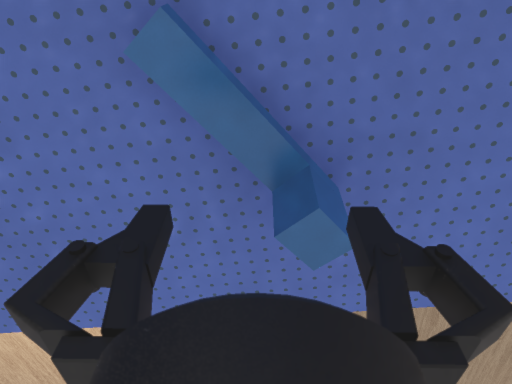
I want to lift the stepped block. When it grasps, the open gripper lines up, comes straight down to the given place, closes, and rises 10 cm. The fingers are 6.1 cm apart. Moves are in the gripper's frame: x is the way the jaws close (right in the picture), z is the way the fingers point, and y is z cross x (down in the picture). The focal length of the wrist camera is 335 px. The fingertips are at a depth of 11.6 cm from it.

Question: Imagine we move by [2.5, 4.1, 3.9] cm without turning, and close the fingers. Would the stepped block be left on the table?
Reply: No
